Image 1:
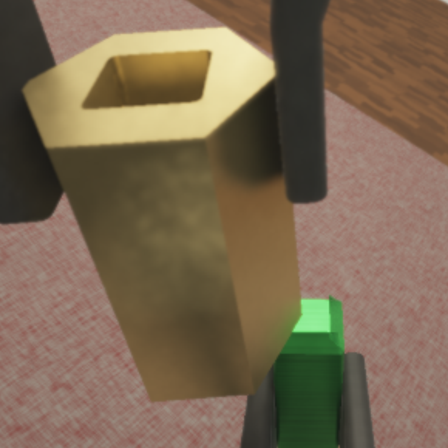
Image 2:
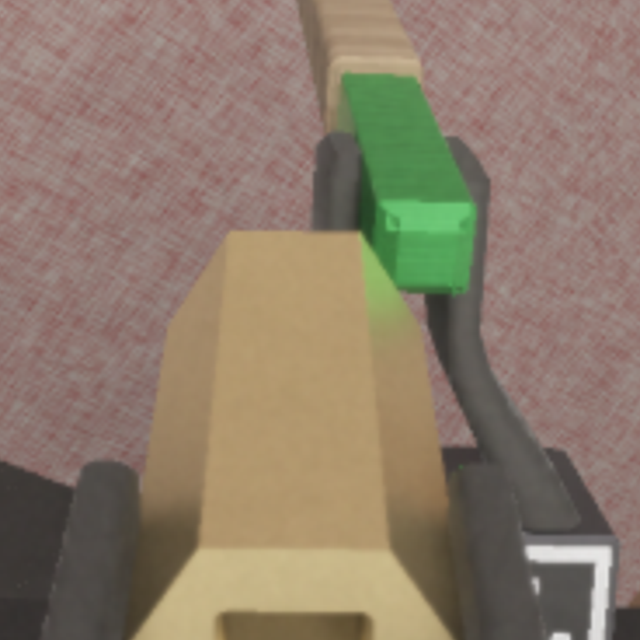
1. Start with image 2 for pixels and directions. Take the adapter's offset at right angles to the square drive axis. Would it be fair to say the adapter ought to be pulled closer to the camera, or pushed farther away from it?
pulled
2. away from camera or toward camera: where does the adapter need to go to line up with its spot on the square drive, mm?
toward camera, 1.5 mm
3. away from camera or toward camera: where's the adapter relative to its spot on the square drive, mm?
away from camera, 1.5 mm
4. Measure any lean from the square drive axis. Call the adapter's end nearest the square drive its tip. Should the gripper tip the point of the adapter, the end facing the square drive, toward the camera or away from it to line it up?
Away from it
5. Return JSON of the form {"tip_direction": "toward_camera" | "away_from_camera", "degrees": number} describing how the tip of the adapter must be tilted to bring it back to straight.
{"tip_direction": "away_from_camera", "degrees": 4.2}
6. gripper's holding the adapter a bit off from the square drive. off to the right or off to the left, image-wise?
to the left
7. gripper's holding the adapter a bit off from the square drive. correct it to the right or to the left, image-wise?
to the right
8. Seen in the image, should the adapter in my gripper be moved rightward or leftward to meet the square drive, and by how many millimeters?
Rightward, 13.1 mm
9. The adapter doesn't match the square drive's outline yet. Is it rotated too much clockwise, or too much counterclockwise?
It's rotated too much counterclockwise.
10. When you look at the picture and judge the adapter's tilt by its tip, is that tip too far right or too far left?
The tip is too far right.
